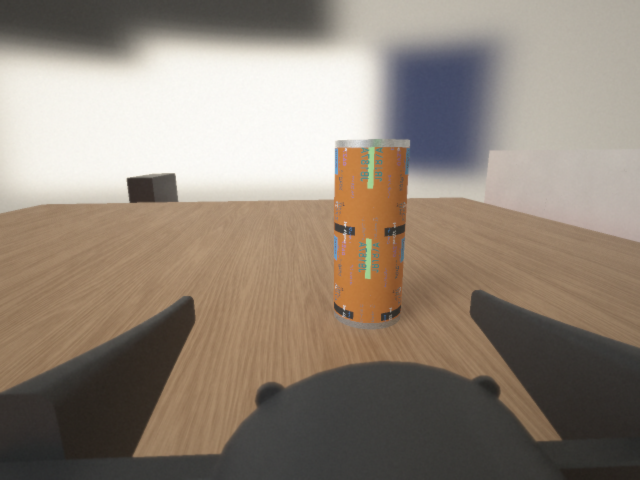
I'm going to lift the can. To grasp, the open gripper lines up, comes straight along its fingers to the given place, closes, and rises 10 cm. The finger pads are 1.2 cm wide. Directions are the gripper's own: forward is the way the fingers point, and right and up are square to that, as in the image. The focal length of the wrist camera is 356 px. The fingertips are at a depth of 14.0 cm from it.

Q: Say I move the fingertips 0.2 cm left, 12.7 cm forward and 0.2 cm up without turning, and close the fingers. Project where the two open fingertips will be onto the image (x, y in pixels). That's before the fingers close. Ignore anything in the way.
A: [243, 232] and [390, 230]

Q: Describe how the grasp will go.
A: A finger hits the can on the way in.

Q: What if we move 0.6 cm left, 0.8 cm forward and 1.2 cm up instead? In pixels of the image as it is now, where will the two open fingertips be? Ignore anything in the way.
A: [183, 272] and [451, 268]

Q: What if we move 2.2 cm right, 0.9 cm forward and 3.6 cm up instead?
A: [250, 212] and [523, 209]
